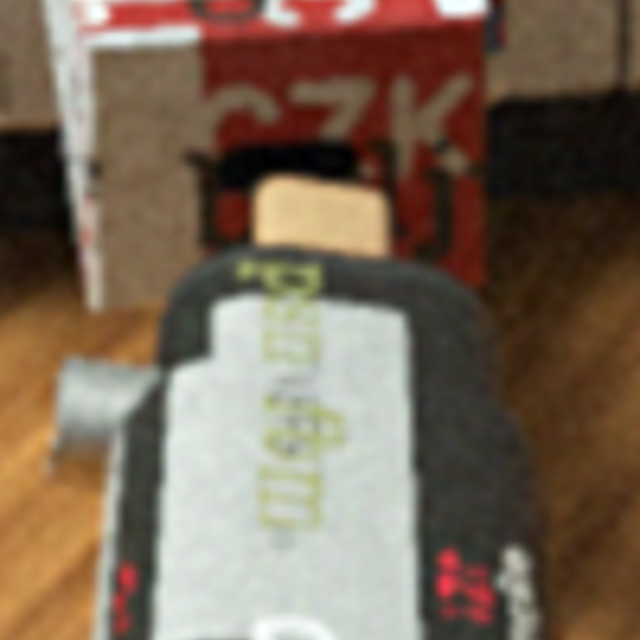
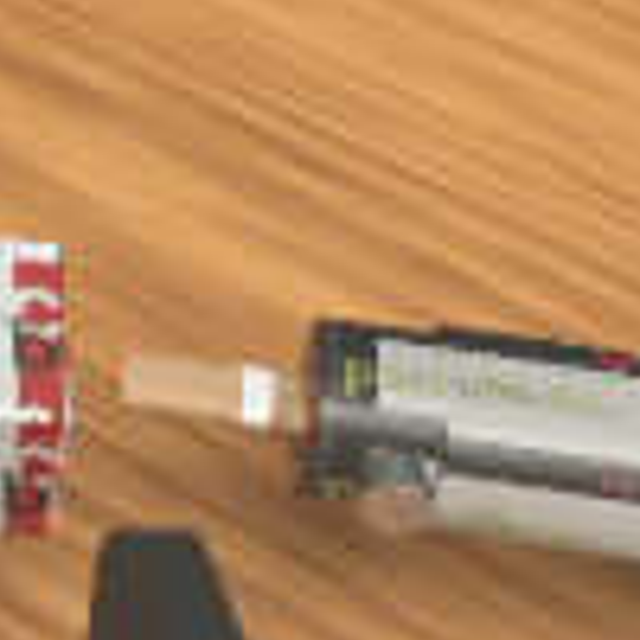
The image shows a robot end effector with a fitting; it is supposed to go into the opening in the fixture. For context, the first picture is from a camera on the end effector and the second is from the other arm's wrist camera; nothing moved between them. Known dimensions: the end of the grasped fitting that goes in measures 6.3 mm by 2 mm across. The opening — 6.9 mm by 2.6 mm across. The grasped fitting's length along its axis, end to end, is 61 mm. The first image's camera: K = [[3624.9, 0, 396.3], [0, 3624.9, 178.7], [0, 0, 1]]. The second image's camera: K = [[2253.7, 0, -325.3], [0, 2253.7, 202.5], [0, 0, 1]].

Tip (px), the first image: [323, 203]
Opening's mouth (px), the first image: [287, 166]
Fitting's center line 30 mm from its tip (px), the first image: [325, 568]
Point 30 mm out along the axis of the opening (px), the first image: [374, 508]
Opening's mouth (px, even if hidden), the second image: [56, 389]
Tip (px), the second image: [121, 376]
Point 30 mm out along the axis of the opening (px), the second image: [419, 409]
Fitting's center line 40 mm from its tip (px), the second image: [617, 452]
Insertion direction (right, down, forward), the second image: [-1.00, -0.05, 0.07]
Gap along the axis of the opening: 5.4 mm
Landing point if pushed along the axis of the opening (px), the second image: [56, 373]
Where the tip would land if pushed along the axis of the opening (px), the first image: [309, 150]
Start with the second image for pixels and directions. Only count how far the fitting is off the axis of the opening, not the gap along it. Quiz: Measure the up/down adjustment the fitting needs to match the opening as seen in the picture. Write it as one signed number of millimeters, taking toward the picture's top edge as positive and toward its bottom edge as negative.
-1.4 mm
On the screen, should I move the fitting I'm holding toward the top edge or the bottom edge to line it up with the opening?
bottom
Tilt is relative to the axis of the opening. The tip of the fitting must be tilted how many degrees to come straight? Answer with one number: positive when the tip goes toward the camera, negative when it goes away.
+4.6°
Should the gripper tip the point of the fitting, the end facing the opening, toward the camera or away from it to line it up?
Toward the camera
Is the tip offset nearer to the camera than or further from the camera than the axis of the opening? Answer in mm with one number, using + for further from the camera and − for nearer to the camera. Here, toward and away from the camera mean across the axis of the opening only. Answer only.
0.1
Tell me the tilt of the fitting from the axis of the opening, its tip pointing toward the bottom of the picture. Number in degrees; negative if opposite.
-5.6
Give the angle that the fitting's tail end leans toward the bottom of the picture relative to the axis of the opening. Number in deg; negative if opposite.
5.6
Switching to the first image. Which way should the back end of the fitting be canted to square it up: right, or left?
It should be canted right.
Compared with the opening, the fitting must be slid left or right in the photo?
Left
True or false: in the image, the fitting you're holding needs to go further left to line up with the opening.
True
